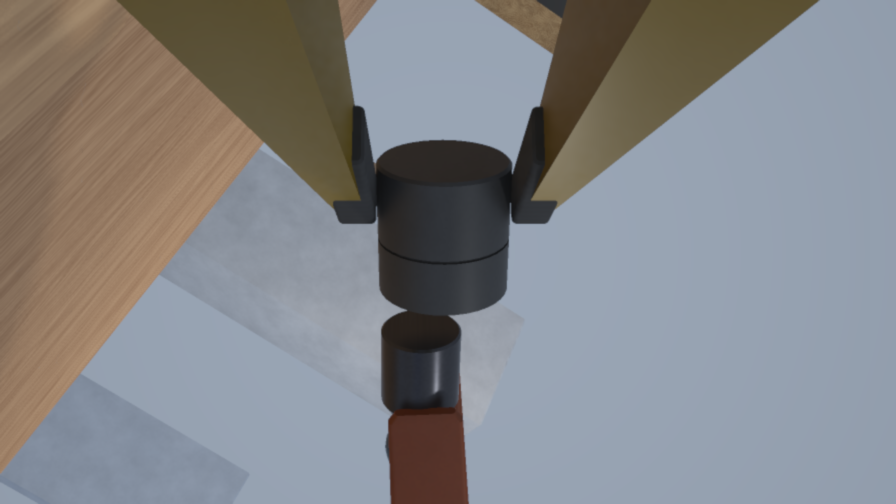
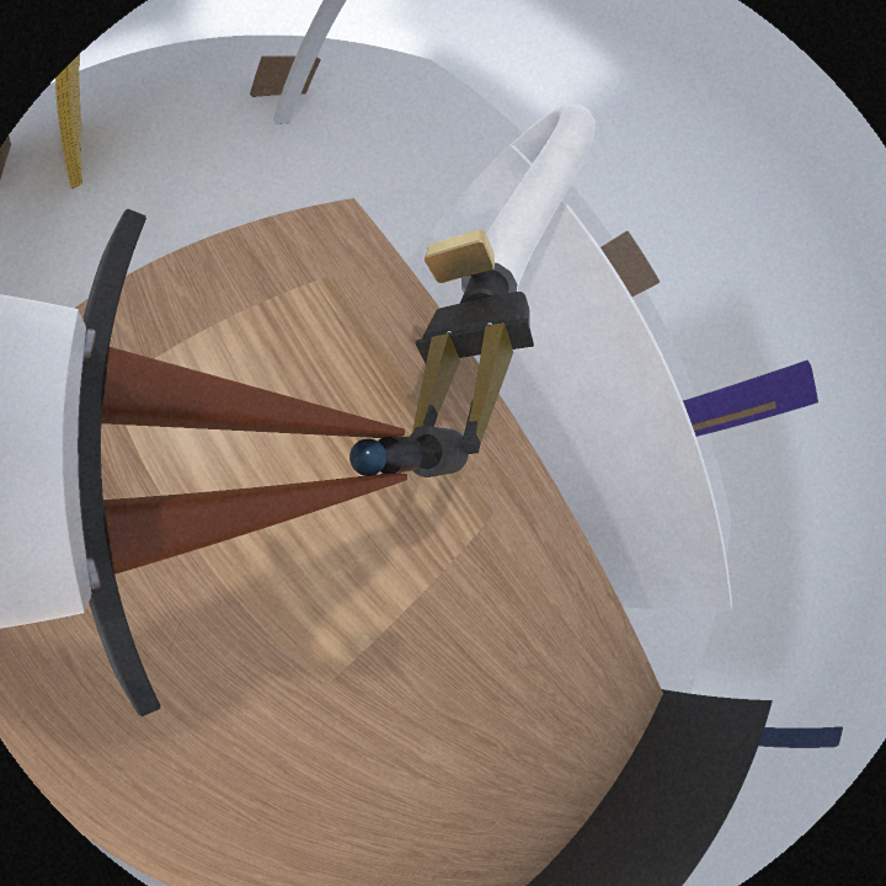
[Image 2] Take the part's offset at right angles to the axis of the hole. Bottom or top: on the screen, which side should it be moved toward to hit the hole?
top

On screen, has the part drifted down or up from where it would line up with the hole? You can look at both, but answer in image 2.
Down

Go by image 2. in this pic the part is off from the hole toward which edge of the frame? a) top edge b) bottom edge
b

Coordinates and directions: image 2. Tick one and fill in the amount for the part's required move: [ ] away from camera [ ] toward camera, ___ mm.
Toward camera, 4.5 mm

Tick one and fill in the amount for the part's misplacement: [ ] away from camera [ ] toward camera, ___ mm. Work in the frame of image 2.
Away from camera, 4.5 mm

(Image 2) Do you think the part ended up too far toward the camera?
No

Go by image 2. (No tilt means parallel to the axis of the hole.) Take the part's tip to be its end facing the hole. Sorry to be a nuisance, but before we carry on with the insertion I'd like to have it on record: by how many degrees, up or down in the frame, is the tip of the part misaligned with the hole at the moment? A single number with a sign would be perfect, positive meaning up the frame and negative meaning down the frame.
+1.7°

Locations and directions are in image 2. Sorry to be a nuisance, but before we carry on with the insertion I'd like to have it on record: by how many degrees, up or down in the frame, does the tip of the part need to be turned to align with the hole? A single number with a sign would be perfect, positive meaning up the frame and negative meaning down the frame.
-1.7°
